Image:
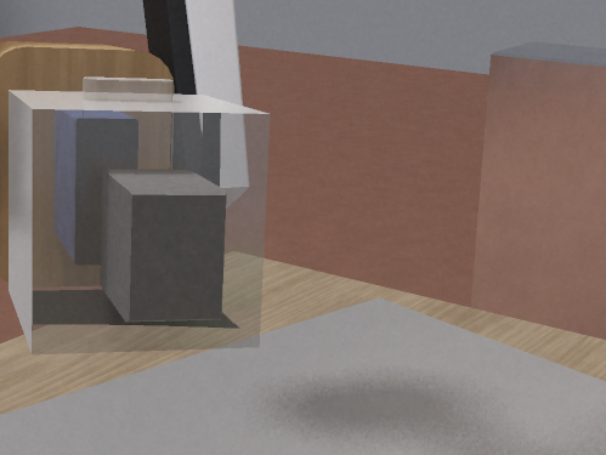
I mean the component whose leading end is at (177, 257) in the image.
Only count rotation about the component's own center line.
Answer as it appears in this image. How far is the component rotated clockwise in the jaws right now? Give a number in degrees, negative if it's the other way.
+3.7
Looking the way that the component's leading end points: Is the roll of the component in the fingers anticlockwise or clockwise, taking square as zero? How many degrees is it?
3.7° anticlockwise
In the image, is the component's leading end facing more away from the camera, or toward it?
Toward
